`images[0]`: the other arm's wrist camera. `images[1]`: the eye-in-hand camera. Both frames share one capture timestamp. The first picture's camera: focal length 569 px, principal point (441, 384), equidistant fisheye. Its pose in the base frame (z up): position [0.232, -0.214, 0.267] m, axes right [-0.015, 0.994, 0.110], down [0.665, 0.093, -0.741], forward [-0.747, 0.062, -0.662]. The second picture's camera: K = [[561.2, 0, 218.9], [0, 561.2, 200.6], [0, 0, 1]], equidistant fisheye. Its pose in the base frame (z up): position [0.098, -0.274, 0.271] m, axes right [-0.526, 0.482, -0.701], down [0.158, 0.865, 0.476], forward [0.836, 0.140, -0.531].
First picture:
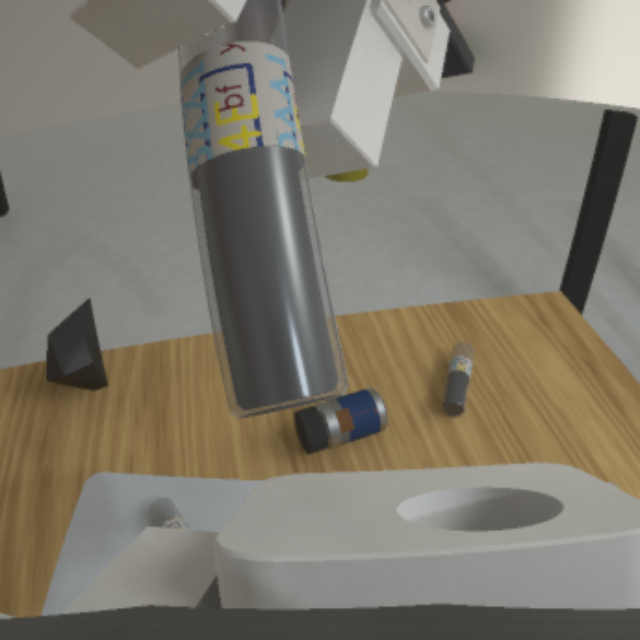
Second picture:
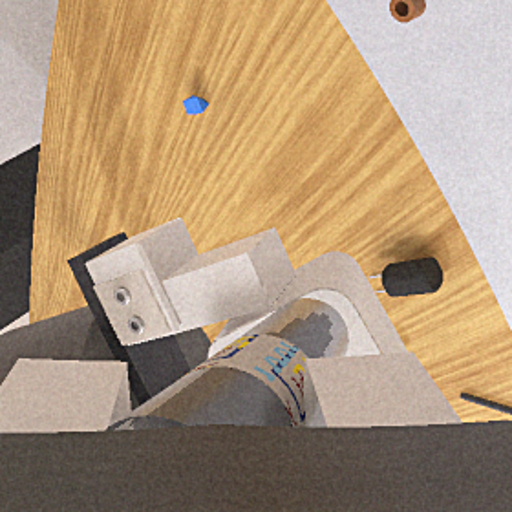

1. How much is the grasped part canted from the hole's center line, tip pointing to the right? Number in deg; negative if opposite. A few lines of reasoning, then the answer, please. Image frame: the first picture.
Tip at (290, 405)
50 mm back along its center line: (233, 63)
If it were straight, that would be at (295, 51)
The difference has a component of 62.3 px to the left
At about 6.82 px/mm, that's 62.3 / 6.82 = 9.1 mm
Its rear end leans asin(9.1 / 50) = 10° that way, so its tip points to the right
Answer: +10

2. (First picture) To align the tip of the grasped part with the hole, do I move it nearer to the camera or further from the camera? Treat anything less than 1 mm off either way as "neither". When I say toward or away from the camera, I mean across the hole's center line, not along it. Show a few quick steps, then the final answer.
The first picture: tip at (290, 405), hole at (480, 506)
The second picture: tip at (308, 337), hole at (306, 422)
Let g be the gap along the axis, d the offset away from the first picture's camera, and s the offset to the right in the first picture
s ≈ -22.0 mm
In the first picture it looks 12.7 mm out along the axis: 0.97 g + 0.26 d + 0.05 s = 12.7
In the second picture it looks -3.5 mm across the axis (right is positive): 0.77 d + 0.64 s = -3.5
Solving: g = 10.5 mm, d = 13.7 mm
Answer: Nearer
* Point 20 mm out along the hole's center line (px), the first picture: (476, 322)
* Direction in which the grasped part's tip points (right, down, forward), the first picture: [0.21, 0.98, 0.06]
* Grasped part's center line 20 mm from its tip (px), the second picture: (283, 366)
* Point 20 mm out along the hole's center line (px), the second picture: (293, 473)
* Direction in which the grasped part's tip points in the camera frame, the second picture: [0.34, 0.00, 0.94]
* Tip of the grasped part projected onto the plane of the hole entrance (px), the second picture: (314, 318)
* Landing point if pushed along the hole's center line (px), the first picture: (295, 486)
